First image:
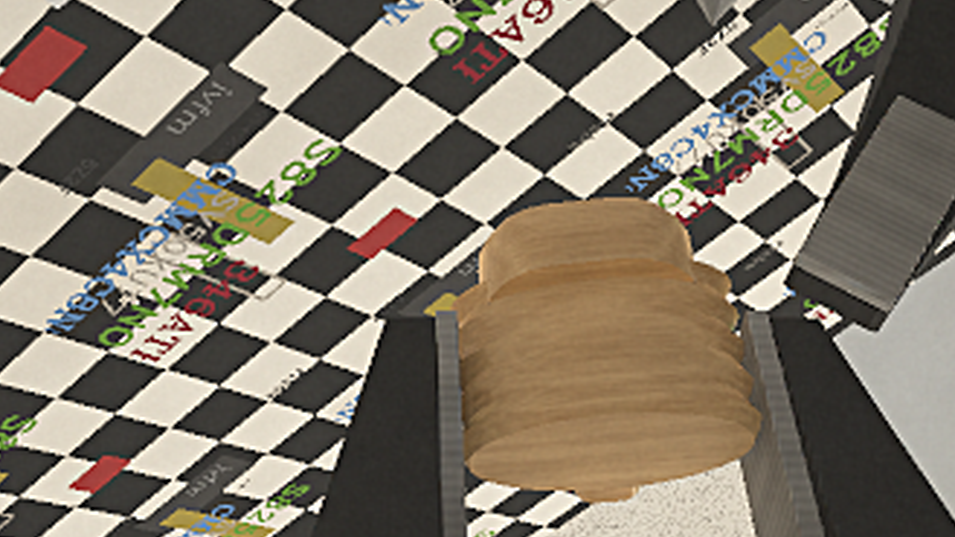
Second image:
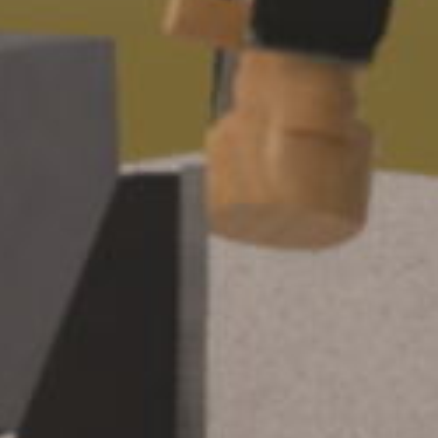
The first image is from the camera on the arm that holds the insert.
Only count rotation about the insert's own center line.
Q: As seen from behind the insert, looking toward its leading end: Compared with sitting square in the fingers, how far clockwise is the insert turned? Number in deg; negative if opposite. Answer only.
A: -8
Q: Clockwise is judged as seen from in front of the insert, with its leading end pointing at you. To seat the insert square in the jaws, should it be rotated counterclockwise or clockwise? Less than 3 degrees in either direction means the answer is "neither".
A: counterclockwise
